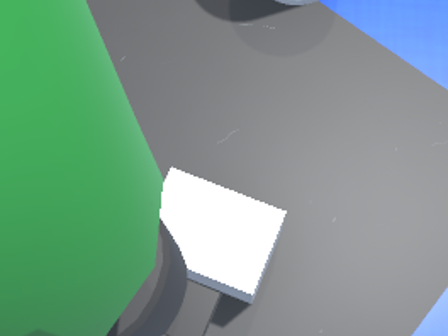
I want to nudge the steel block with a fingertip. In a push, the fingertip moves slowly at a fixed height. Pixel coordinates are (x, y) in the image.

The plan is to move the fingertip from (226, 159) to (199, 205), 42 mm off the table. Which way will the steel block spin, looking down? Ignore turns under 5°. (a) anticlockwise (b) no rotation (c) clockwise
a
